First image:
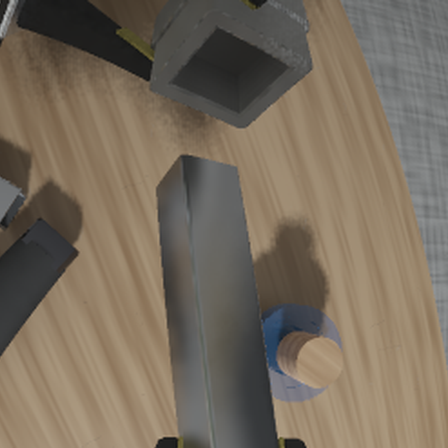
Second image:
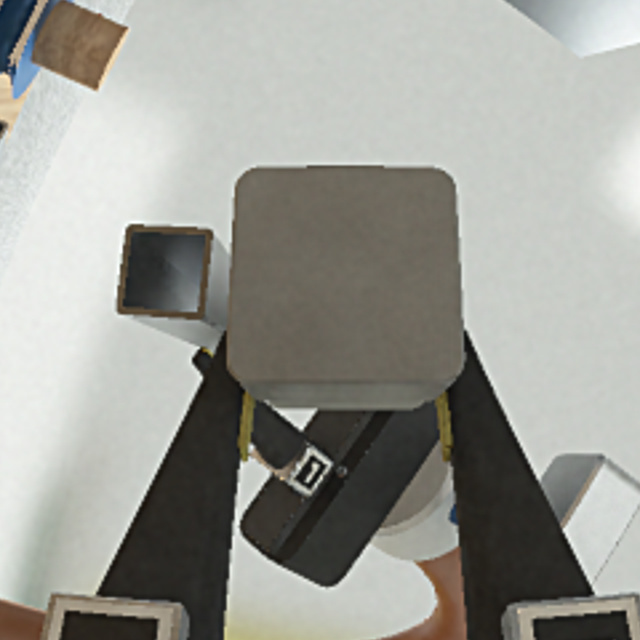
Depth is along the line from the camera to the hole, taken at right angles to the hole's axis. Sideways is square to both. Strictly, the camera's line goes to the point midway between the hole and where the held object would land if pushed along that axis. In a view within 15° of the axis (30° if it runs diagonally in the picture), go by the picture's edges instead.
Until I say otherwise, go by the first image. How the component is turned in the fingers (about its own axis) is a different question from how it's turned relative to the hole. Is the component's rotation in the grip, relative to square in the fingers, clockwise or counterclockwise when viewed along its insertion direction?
Clockwise

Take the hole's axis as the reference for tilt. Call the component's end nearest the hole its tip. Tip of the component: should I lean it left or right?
Right.

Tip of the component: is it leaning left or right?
Left.

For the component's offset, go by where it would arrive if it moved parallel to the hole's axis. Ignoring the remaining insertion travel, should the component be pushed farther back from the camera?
No.

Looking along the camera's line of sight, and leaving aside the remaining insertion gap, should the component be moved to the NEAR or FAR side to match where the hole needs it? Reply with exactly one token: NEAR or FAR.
NEAR

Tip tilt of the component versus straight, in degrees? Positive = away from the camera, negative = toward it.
-4°

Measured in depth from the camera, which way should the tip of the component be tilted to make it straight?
Away from the camera

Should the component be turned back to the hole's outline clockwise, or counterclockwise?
clockwise

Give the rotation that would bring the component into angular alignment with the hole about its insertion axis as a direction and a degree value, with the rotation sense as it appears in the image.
clockwise 4 deg

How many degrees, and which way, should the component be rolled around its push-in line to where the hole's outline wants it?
4° clockwise.

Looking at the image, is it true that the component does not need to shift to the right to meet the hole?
No

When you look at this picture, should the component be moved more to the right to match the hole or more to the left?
right
